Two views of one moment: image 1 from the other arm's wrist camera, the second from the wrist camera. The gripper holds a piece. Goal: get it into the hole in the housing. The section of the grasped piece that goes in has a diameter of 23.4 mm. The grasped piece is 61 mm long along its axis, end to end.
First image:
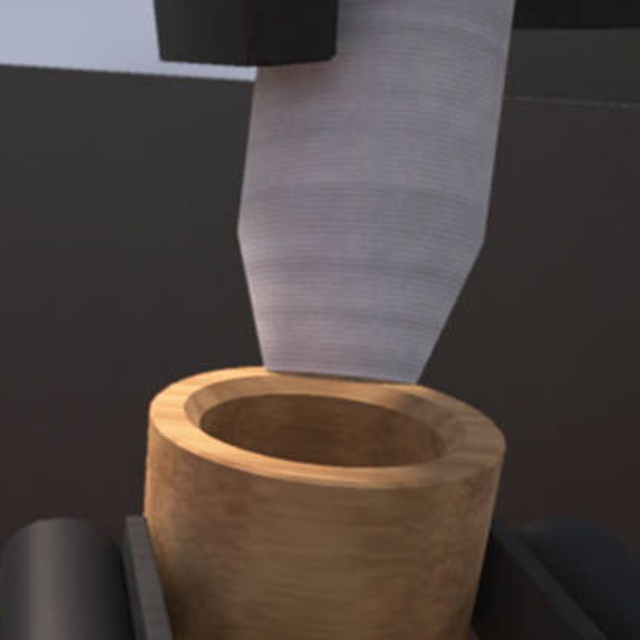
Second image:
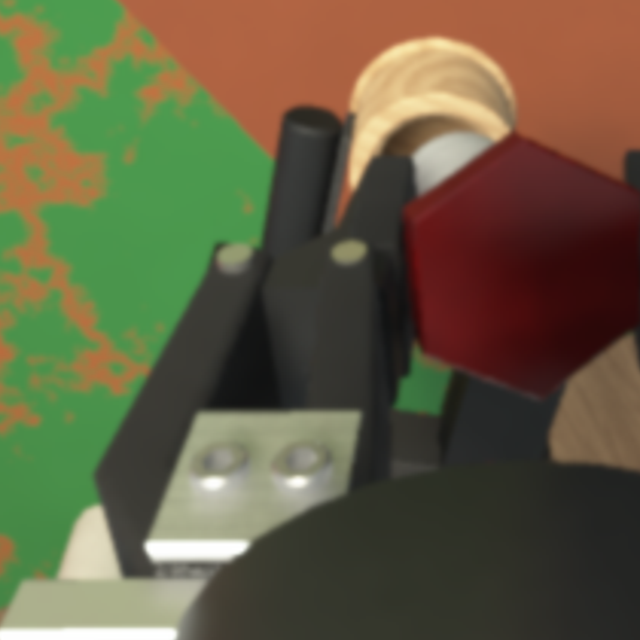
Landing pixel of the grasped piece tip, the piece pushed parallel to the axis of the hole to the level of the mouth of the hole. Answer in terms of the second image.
[446, 170]

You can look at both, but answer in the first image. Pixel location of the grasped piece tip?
[338, 378]

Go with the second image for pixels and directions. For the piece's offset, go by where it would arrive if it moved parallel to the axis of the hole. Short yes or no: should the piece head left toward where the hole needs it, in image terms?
Yes

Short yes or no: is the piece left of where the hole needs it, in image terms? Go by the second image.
No

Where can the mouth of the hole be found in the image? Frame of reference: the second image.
[436, 173]

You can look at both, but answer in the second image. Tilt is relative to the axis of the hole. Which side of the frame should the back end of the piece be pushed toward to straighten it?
Left

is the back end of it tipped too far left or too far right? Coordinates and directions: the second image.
right

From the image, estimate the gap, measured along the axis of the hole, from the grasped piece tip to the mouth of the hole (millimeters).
4

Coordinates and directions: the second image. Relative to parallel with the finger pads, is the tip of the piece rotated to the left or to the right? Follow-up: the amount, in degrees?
15 degrees left

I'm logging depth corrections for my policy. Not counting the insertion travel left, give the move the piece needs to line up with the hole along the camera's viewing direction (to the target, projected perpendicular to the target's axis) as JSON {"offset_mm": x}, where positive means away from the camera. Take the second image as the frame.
{"offset_mm": 1}

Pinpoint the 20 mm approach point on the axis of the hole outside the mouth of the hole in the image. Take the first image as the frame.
[345, 214]

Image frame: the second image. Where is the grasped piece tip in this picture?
[446, 179]

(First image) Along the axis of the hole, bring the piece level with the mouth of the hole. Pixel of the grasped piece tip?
[334, 411]

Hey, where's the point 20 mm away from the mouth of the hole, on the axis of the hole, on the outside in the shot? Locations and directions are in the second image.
[439, 227]

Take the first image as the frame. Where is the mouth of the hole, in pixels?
[320, 415]

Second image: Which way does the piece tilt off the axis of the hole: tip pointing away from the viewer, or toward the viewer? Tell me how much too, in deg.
16 degrees away

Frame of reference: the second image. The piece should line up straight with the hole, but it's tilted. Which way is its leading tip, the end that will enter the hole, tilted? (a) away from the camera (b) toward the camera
a

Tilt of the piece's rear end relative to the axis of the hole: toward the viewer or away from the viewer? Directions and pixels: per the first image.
Away

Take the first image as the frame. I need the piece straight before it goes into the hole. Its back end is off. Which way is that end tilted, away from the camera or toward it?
Away from the camera.
